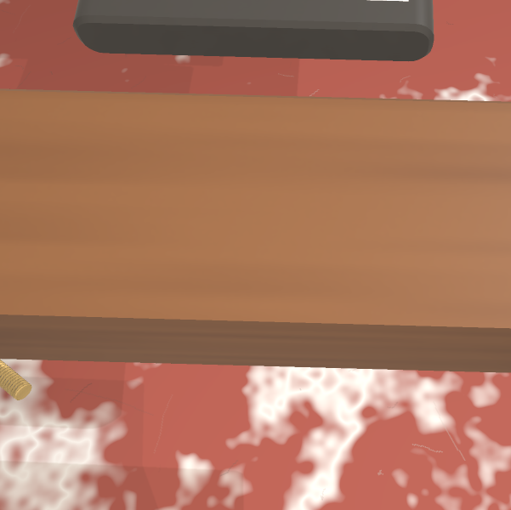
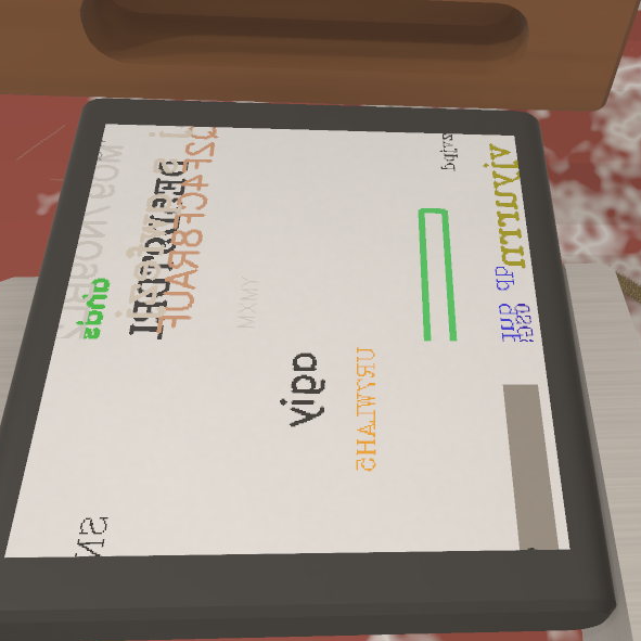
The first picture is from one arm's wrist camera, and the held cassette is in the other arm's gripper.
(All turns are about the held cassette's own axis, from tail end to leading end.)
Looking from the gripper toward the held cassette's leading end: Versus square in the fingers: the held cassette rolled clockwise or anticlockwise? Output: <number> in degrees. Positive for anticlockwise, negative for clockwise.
-4
